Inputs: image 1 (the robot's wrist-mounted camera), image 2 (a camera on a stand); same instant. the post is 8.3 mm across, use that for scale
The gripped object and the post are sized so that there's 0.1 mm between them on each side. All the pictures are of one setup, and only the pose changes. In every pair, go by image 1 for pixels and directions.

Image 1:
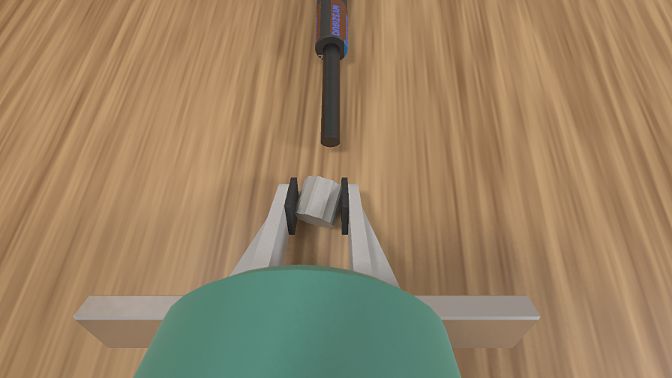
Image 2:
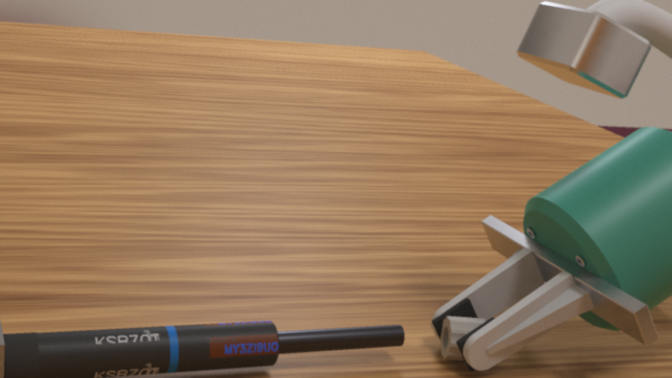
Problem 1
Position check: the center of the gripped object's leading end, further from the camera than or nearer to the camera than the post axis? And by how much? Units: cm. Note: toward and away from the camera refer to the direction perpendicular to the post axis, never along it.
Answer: 0.1 cm further
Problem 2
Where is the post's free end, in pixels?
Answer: [330, 142]
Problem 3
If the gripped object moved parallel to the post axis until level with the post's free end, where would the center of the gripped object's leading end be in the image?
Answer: [325, 143]
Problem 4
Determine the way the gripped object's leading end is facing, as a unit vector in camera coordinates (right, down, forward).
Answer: [0.27, -0.91, 0.32]

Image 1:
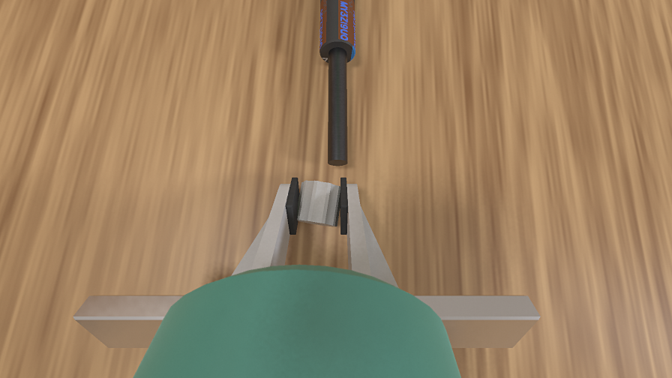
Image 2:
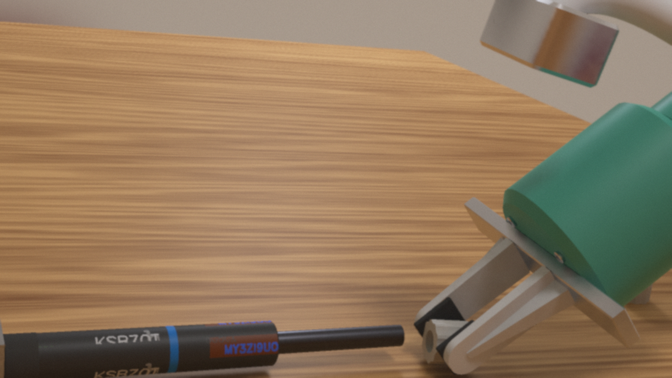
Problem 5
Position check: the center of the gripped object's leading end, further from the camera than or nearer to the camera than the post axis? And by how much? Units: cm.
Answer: 0.0 cm
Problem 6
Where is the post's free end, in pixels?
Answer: [337, 162]
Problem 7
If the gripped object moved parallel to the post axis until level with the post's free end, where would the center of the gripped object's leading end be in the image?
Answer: [322, 162]
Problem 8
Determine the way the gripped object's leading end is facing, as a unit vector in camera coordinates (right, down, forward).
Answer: [0.15, -0.97, 0.19]

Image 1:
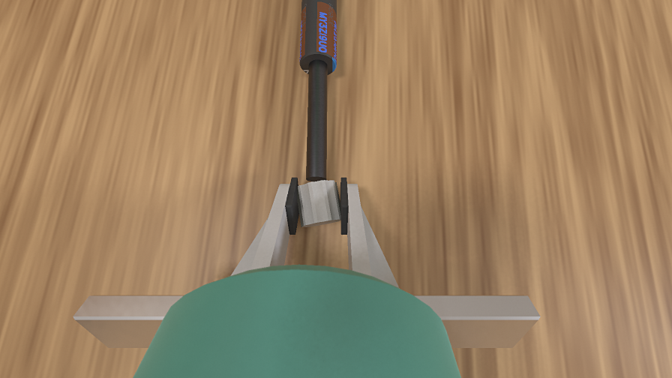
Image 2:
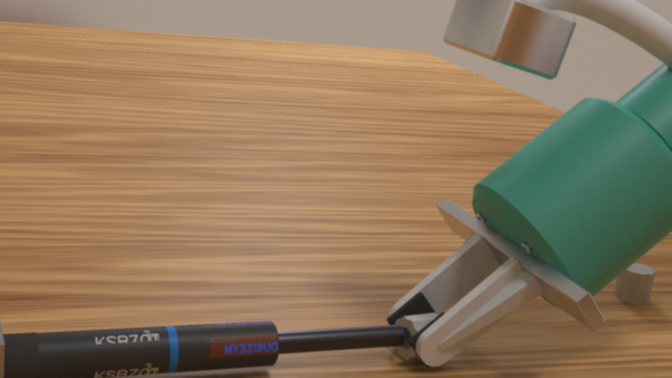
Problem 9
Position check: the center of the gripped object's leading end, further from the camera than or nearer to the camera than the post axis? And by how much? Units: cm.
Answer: 0.1 cm further
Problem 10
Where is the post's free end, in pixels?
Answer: [316, 179]
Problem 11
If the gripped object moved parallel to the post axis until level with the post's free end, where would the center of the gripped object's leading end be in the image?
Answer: [316, 180]
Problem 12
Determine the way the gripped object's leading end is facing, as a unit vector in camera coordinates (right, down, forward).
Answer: [-0.18, -0.97, 0.19]

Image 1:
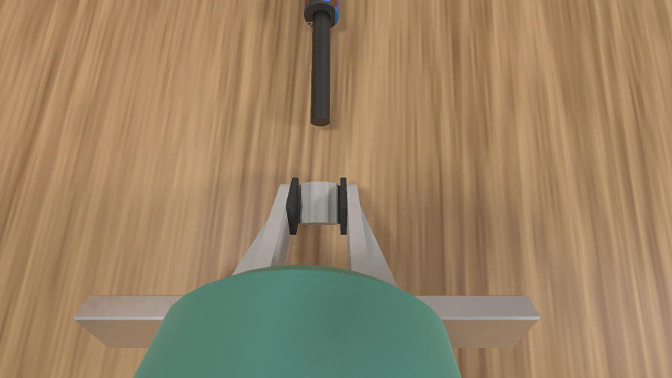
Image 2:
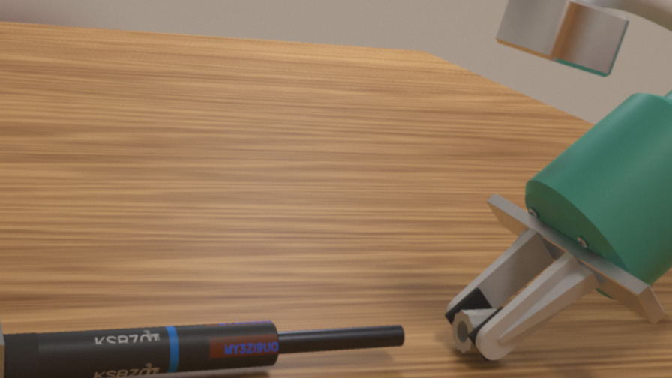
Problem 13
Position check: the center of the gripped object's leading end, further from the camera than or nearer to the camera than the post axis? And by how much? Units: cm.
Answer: 0.0 cm
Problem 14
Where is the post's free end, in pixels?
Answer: [320, 122]
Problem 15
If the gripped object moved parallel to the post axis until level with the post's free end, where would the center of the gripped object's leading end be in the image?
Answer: [320, 122]
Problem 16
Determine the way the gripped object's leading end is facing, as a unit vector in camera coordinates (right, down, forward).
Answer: [0.00, -0.98, 0.19]

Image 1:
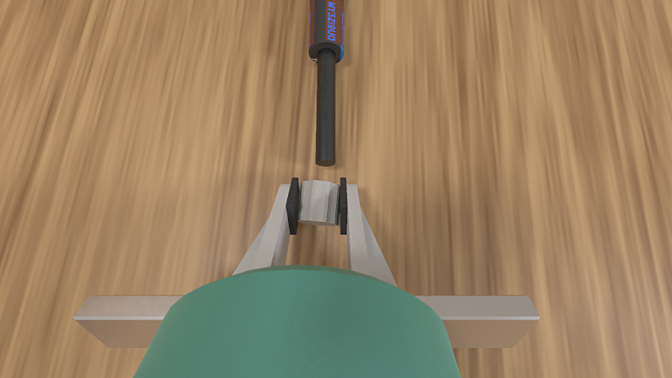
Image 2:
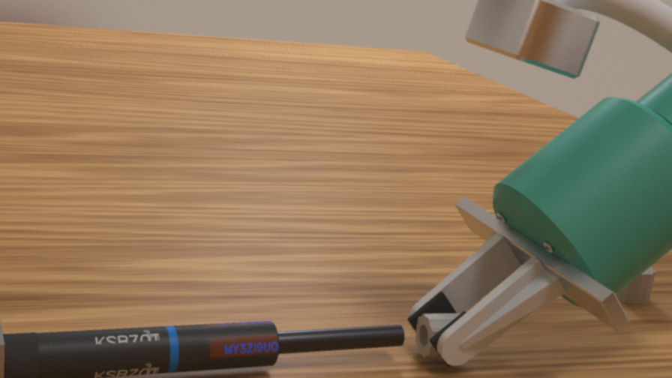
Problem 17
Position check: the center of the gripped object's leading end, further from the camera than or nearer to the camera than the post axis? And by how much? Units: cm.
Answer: 0.0 cm
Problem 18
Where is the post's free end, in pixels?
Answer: [325, 163]
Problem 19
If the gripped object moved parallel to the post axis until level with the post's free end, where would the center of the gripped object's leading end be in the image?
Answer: [321, 163]
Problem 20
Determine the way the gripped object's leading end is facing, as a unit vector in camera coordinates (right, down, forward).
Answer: [0.09, -0.97, 0.23]
